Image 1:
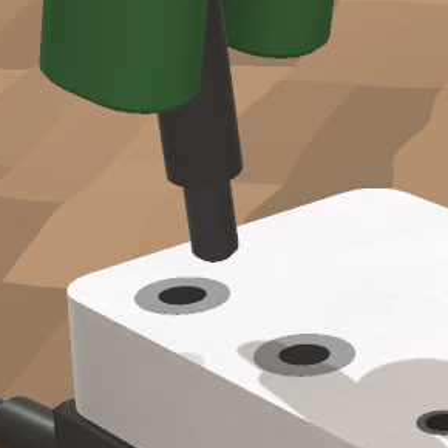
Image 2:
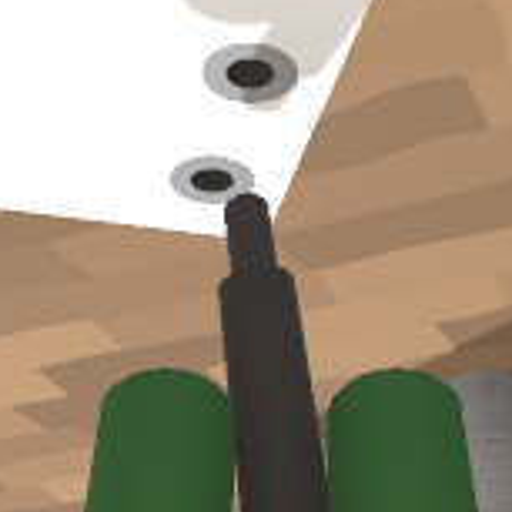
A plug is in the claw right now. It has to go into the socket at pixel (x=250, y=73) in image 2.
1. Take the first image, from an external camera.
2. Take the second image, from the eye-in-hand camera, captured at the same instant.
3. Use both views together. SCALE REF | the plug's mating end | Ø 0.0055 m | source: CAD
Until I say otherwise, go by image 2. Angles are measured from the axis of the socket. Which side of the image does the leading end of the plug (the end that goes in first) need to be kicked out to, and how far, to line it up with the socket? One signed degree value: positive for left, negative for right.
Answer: -8.1°
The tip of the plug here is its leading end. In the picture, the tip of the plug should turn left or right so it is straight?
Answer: right
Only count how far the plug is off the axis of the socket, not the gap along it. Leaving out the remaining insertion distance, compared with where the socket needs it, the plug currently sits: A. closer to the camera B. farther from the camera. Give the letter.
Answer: B
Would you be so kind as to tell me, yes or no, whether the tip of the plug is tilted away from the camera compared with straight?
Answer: Yes
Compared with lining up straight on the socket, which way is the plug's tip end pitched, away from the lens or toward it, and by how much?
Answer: Away from the lens, 2.2°
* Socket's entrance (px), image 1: (304,354)
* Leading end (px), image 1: (216,253)
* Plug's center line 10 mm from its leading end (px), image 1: (205,177)
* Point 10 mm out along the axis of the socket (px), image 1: (300,272)
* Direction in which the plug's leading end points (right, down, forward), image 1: [0.10, 0.91, 0.41]
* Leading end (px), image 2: (245,201)
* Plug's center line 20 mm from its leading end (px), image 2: (266,365)
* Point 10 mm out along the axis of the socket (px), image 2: (248,145)
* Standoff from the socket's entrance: 9.3 mm
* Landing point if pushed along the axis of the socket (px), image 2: (247,136)
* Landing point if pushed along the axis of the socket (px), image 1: (220,327)
